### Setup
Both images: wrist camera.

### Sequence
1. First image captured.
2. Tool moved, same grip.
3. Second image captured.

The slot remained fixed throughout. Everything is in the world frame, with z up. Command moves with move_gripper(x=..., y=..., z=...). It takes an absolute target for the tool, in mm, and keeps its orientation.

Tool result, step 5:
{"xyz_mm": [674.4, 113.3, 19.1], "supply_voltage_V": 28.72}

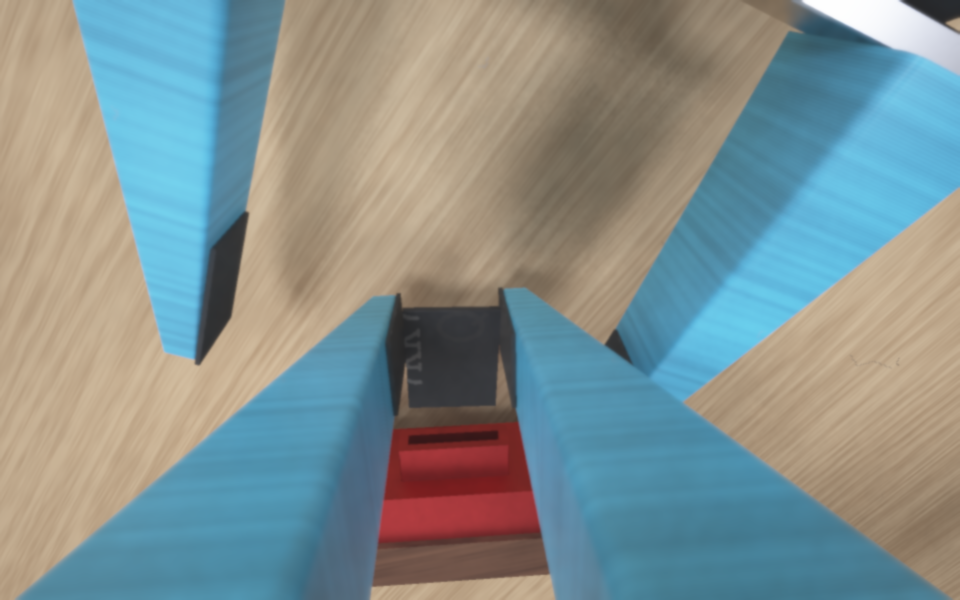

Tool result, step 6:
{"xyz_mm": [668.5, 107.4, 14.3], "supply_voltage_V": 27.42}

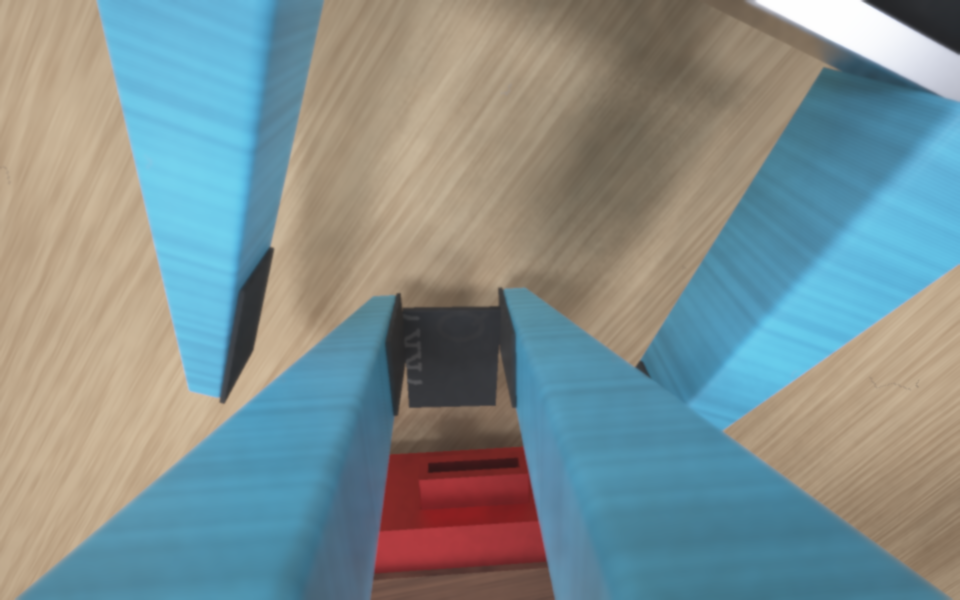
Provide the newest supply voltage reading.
27.42 V

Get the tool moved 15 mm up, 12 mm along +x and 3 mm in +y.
move_gripper(x=680.5, y=110.4, z=29.3)

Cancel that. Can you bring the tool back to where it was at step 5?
move_gripper(x=674.4, y=113.3, z=19.1)
